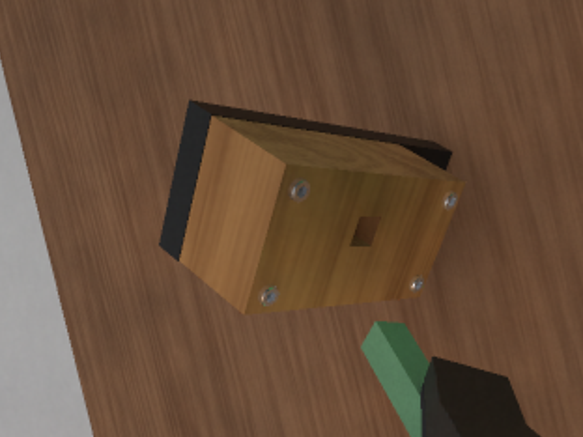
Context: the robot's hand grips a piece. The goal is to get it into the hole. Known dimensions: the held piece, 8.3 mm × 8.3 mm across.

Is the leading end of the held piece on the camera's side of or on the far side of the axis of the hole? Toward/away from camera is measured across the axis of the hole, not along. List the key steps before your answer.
Tip at (382, 335), hole at (365, 231)
Gap along the axis ≈ 30.1 mm
Pushed straight in, it lands at (301, 274)
Its miss has a component of 29.1 px towards the camera
Scale that way ≈ 2.42 px/mm
Offset = 29.1 / 2.42 = 12.0 mm
So: camera's side
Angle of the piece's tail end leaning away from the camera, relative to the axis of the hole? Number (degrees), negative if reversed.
-9
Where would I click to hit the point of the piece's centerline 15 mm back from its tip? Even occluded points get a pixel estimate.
(409, 380)
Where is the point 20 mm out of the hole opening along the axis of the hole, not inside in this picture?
(418, 267)
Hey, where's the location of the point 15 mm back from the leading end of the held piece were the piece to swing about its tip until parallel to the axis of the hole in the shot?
(427, 369)
